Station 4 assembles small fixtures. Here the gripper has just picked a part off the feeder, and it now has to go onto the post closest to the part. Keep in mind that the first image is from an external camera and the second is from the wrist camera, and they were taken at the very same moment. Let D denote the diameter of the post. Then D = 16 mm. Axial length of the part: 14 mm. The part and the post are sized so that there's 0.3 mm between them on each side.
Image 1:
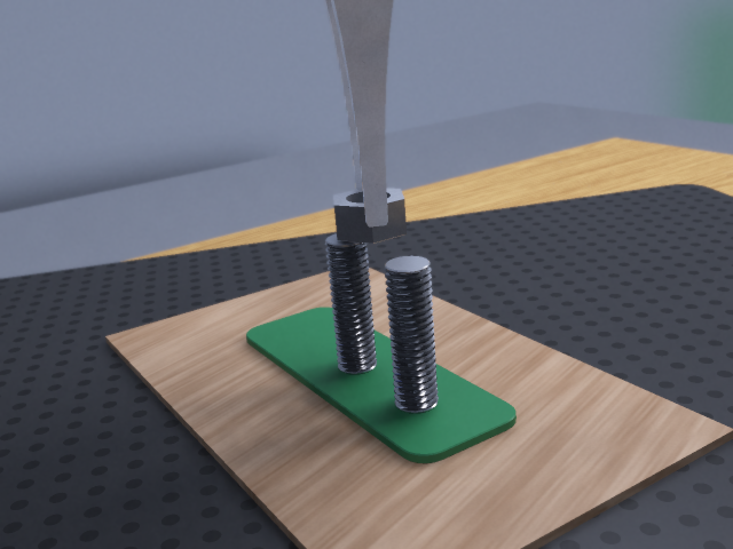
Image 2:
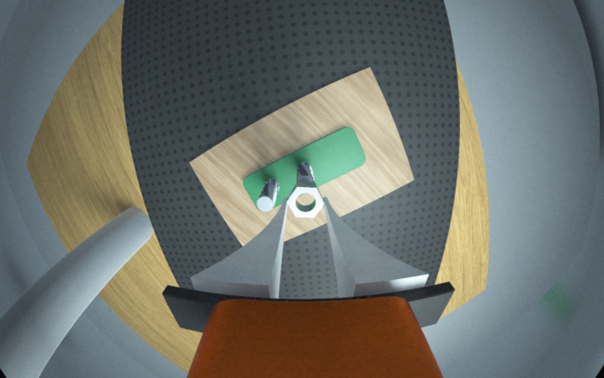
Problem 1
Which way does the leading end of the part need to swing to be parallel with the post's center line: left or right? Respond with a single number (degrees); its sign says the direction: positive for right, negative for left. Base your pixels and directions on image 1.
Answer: 0
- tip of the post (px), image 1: (345, 237)
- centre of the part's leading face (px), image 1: (370, 231)
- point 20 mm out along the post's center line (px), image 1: (340, 186)
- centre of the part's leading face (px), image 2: (305, 196)
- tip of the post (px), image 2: (305, 185)
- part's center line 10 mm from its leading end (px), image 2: (305, 201)
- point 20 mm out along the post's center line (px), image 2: (306, 193)
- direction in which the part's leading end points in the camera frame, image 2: [0.00, -0.29, 0.96]
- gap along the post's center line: 0.14 cm
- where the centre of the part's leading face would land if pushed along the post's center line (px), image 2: (305, 195)
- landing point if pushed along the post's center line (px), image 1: (371, 235)
